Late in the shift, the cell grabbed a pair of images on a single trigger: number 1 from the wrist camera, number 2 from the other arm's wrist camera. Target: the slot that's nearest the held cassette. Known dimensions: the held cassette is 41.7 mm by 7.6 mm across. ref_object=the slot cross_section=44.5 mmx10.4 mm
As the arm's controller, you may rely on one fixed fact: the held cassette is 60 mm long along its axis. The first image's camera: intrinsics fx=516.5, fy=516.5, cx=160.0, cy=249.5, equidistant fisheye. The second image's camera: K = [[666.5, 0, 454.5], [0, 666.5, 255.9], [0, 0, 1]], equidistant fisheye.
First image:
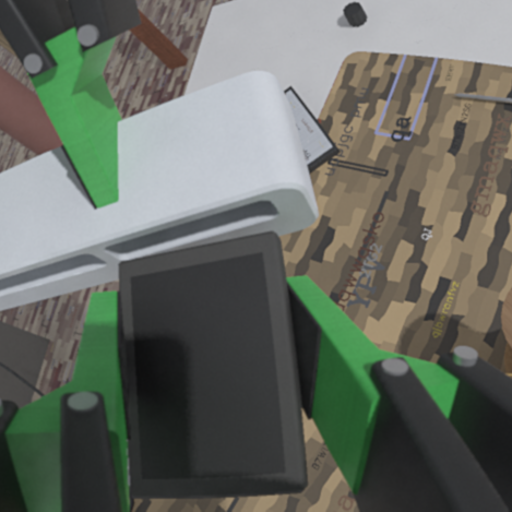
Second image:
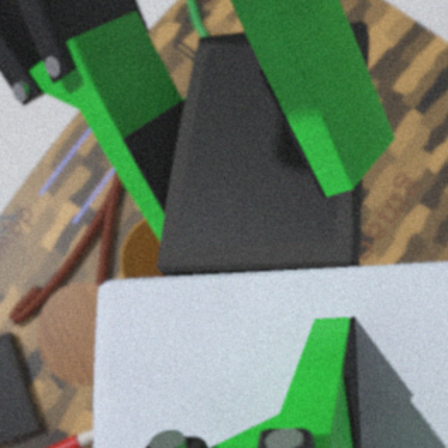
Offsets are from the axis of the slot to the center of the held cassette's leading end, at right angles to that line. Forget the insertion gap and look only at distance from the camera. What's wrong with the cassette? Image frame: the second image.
Too far from the camera.
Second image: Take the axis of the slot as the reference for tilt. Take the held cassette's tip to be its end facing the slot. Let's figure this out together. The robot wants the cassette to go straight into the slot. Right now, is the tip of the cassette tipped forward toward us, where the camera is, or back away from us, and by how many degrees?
Forward toward us, 2.6 degrees.
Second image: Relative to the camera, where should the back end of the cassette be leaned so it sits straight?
Toward the camera
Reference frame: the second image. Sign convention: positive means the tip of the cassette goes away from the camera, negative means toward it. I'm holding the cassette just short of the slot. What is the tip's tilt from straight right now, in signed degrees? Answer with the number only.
-2.6
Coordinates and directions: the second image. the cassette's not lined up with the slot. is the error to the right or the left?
to the right
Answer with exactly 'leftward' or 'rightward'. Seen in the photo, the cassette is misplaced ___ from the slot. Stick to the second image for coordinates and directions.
rightward
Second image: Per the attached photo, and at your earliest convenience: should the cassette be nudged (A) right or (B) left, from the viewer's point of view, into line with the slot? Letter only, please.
B
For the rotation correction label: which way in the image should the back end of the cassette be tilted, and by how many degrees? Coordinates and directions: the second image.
Left, 3.7°
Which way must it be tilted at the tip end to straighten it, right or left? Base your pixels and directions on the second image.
right
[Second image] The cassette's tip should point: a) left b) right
b
